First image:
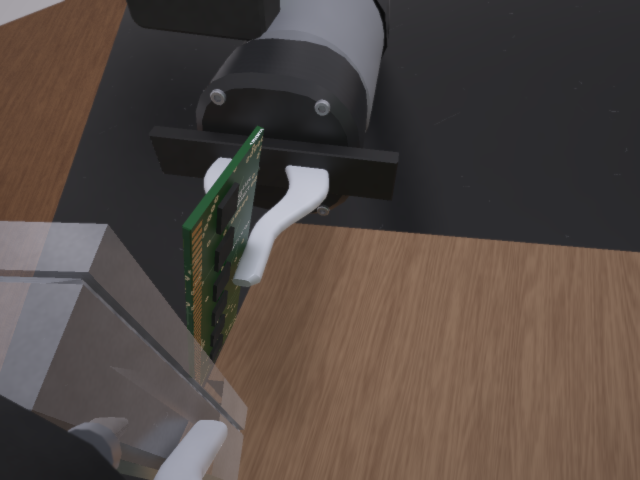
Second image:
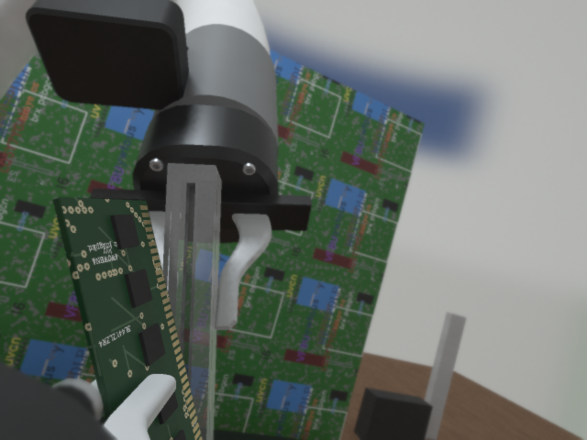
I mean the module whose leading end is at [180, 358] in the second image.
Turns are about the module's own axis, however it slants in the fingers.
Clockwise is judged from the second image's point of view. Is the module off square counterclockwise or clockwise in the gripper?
counterclockwise
